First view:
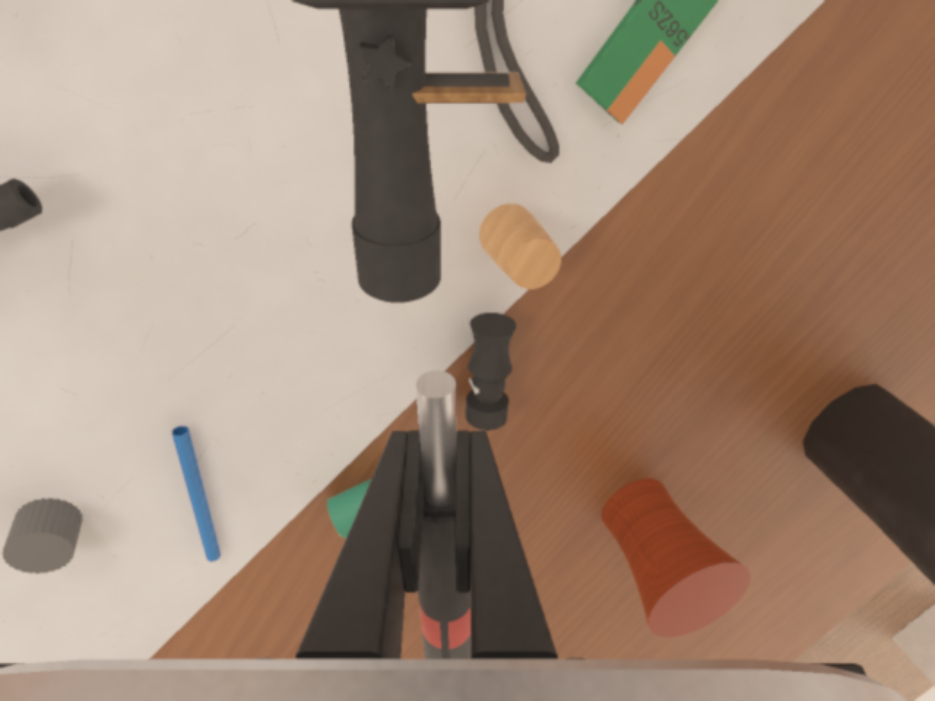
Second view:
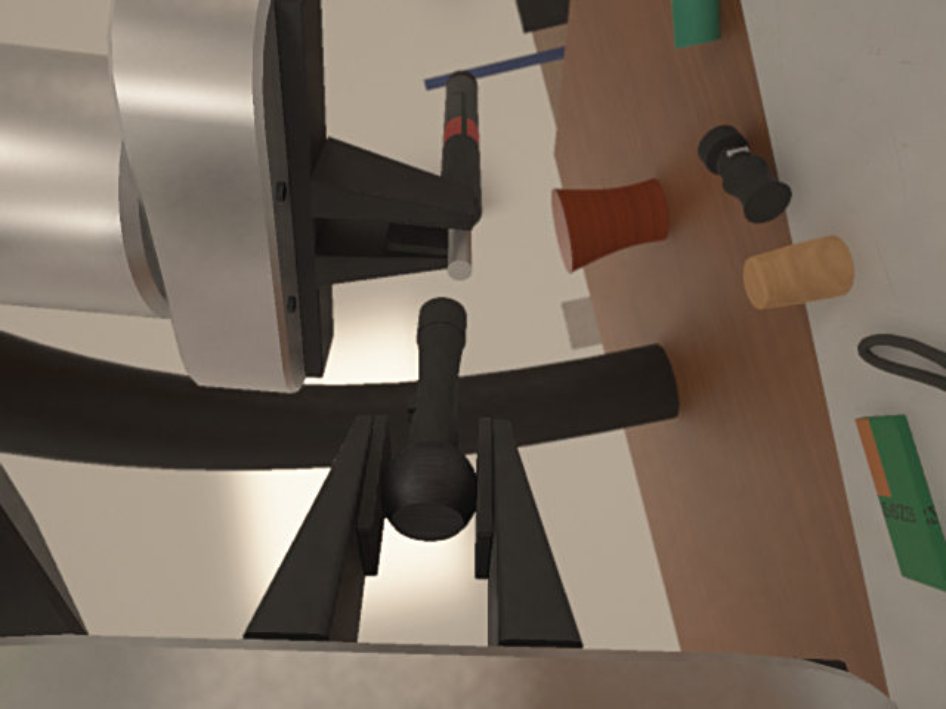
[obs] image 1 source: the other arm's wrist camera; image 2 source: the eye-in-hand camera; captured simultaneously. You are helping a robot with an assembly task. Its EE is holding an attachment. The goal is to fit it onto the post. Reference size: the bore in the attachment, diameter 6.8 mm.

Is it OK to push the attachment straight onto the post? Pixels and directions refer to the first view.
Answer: Not yet. Move the attachment 4.2 mm right and 3.7 mm to the far side. Then guide it straight on.
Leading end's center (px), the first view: [399, 278]
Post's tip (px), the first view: [435, 384]
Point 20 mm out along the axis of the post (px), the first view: [430, 283]
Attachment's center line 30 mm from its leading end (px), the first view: [384, 34]
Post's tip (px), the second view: [459, 270]
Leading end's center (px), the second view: [443, 315]
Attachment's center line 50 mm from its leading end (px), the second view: [428, 504]
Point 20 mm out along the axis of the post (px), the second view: [459, 319]
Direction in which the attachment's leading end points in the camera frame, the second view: [0.01, -0.69, 0.72]
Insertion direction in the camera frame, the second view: [-0.01, -0.67, 0.74]
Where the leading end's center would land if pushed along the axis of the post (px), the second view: [445, 256]
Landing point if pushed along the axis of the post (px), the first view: [410, 402]
